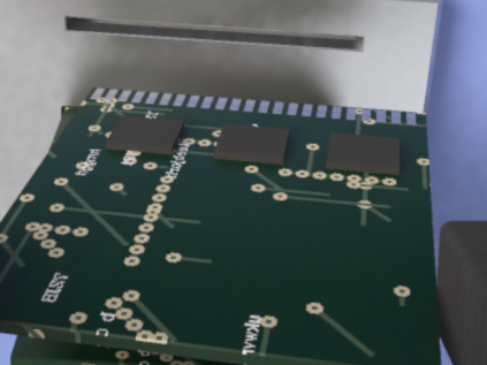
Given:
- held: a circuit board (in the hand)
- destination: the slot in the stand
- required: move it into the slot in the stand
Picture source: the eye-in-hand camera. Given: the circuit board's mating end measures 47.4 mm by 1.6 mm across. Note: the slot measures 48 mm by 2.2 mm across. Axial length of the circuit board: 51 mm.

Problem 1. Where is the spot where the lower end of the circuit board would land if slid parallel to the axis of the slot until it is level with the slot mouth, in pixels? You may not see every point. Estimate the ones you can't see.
(246, 61)
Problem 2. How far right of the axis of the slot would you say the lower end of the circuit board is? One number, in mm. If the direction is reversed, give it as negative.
+4.7
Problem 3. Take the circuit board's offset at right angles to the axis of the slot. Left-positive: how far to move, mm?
4.7 mm
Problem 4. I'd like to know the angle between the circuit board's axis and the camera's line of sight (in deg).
28
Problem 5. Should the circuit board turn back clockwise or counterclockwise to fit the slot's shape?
clockwise
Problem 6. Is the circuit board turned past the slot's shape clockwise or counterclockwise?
counterclockwise
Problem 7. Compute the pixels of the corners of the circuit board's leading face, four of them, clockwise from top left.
(96, 86), (422, 111), (421, 122), (96, 96)
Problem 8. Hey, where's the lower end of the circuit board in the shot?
(254, 104)
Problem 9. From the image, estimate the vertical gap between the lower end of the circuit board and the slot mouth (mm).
20.3
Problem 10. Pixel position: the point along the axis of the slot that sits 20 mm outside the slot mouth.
(217, 72)
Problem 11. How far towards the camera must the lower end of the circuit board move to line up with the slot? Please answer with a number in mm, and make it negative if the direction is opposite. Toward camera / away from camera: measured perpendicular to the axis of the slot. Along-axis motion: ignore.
+5.2
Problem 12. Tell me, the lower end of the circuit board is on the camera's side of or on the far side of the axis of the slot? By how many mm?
5.2 mm to the far side
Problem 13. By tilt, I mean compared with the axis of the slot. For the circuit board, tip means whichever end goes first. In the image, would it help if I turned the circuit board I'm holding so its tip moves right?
No
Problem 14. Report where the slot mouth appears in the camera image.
(214, 33)
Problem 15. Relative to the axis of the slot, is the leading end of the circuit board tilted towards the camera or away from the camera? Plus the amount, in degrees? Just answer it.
5° towards
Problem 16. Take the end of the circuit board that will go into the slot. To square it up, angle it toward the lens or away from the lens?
Away from the lens
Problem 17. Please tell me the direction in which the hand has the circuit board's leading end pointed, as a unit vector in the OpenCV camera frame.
[0.19, -0.36, 0.91]
